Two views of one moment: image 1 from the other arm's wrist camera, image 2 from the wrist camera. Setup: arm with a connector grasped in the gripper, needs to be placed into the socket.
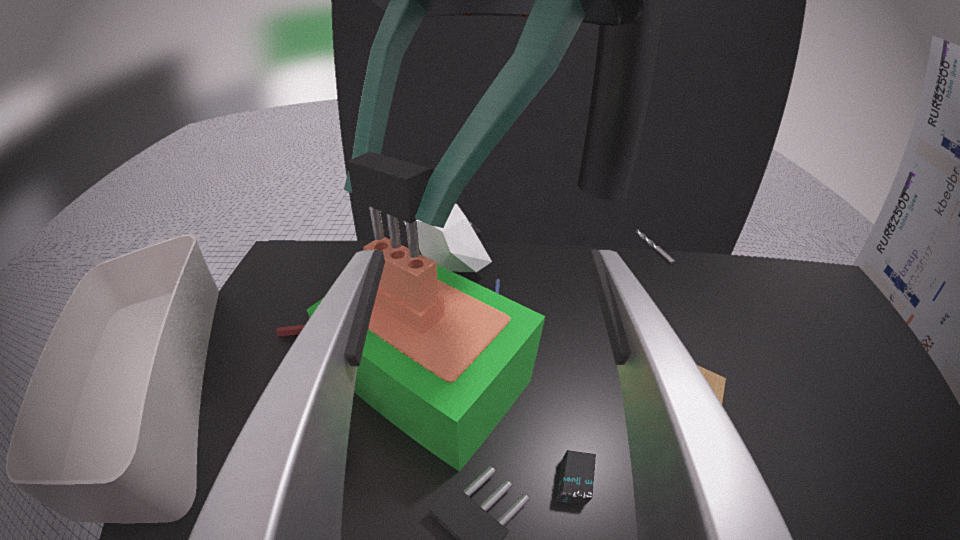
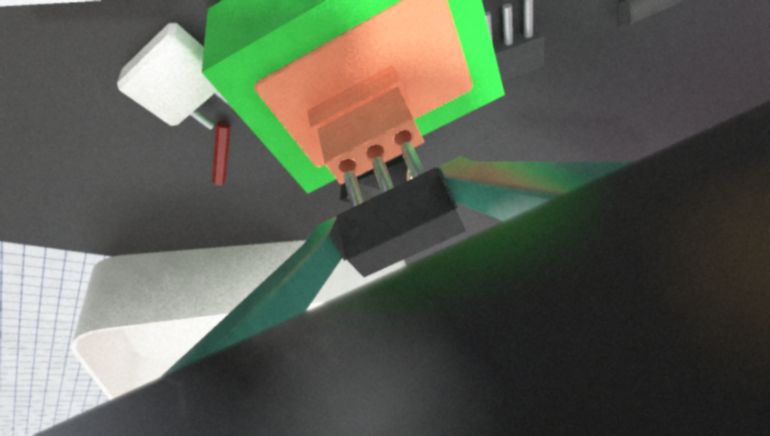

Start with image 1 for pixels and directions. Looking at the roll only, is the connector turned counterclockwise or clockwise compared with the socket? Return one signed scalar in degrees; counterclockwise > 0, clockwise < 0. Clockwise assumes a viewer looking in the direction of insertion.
0
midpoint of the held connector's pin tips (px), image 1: x=396, y=245
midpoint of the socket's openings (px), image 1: x=397, y=253
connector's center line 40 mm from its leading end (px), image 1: x=386, y=165
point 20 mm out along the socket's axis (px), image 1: x=393, y=216
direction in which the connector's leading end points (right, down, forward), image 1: [-0.03, 0.76, 0.65]
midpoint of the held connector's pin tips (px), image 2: x=377, y=161
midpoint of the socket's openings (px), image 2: x=375, y=153
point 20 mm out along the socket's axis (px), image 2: x=387, y=188
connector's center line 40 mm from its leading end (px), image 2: x=406, y=243
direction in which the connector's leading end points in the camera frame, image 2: [-0.24, -0.73, 0.64]
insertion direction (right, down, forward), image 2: [-0.23, -0.72, 0.66]
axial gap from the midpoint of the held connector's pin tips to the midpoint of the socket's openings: 4.6 mm
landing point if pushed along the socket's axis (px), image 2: x=375, y=153
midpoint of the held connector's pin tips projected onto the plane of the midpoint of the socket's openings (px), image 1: x=397, y=253
